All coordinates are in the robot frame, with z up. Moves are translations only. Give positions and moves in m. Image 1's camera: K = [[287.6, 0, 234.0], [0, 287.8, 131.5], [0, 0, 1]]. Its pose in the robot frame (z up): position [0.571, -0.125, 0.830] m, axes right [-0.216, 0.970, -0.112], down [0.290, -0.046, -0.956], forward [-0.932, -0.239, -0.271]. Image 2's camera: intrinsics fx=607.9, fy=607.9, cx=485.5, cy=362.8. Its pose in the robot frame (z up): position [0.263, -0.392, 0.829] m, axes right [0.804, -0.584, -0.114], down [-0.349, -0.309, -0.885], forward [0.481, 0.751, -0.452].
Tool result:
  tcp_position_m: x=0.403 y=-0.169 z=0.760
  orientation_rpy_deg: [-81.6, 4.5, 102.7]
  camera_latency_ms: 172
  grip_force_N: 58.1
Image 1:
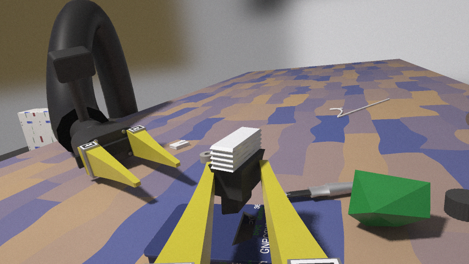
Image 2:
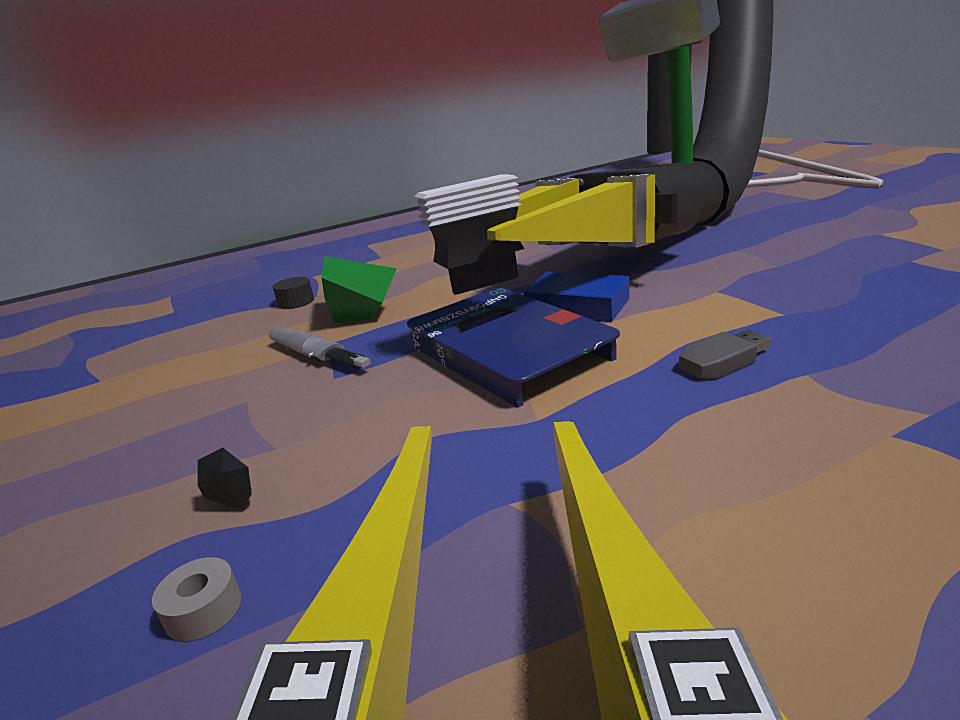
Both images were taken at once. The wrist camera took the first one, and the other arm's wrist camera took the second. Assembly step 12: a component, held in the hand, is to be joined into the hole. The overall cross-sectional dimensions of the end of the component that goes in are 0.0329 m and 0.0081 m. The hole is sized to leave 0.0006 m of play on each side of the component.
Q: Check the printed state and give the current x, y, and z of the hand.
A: x=0.403 y=-0.169 z=0.760
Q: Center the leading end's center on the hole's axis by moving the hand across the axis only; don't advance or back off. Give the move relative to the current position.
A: x=0.000 y=0.003 z=0.000
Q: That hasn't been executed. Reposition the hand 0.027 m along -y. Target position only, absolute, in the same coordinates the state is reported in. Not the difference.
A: x=0.403 y=-0.196 z=0.760
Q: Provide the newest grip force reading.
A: 58.1 N
